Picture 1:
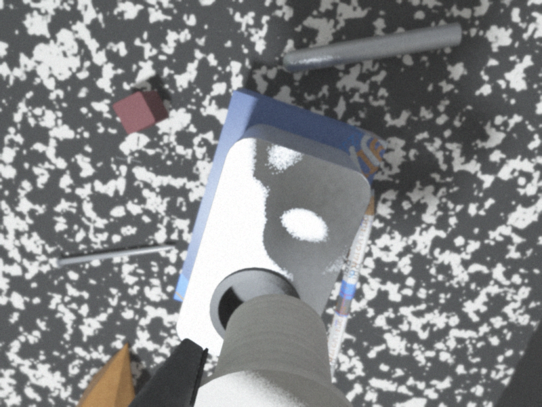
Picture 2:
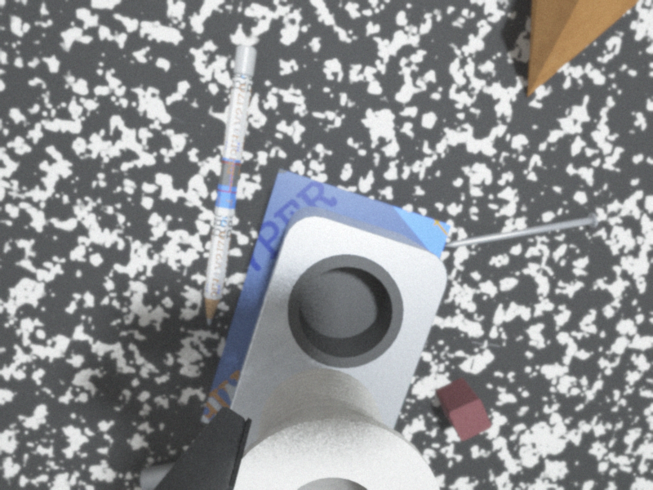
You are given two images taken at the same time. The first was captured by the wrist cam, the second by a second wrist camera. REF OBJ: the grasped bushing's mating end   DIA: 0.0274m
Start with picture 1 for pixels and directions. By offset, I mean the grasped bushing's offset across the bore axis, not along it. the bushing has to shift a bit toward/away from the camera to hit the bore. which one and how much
away, 17 mm
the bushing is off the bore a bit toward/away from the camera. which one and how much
toward, 17 mm
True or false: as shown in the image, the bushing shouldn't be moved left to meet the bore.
False
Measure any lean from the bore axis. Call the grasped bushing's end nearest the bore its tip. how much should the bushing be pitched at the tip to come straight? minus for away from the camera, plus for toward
-2°
